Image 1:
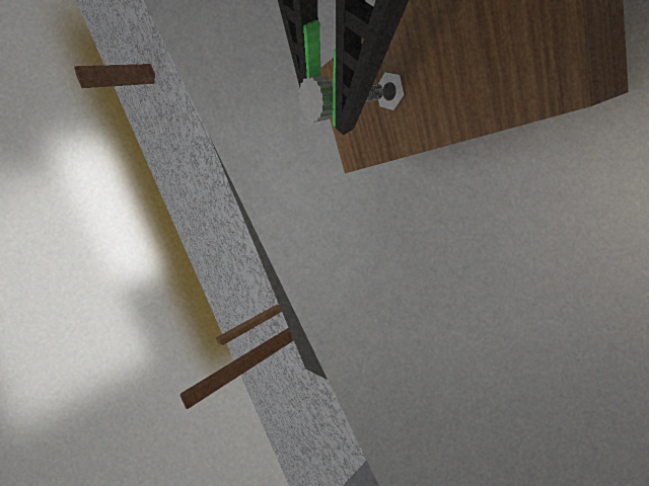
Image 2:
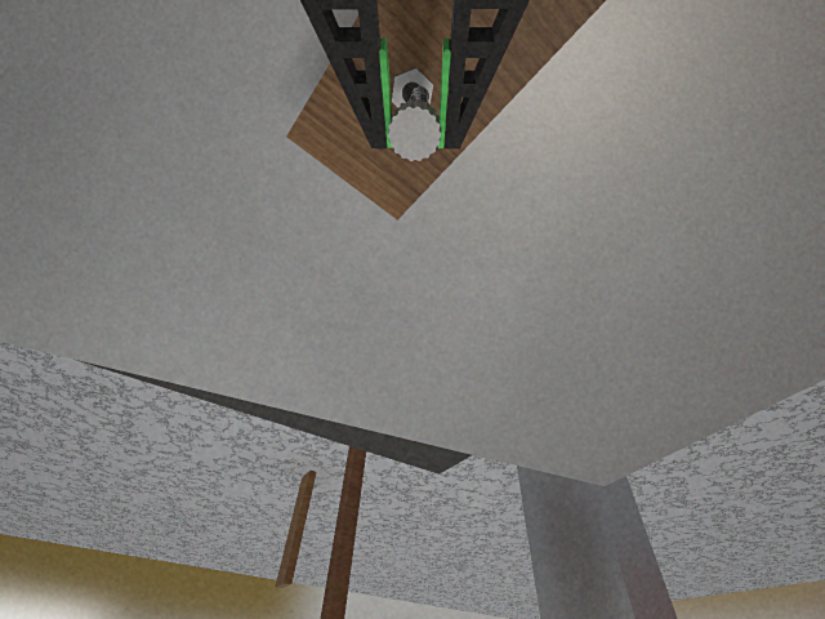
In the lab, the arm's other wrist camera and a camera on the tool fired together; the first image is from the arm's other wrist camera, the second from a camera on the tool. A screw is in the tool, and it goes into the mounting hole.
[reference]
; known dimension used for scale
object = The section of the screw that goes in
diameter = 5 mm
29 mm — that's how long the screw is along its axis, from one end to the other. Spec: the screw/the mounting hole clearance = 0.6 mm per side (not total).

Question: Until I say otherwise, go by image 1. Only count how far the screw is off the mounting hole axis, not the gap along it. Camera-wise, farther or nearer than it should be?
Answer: Nearer

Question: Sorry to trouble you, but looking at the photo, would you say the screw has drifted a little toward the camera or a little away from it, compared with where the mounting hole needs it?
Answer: toward

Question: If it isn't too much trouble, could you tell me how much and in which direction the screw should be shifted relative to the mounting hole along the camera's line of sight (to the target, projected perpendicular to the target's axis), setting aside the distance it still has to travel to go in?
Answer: 3 mm away from the camera
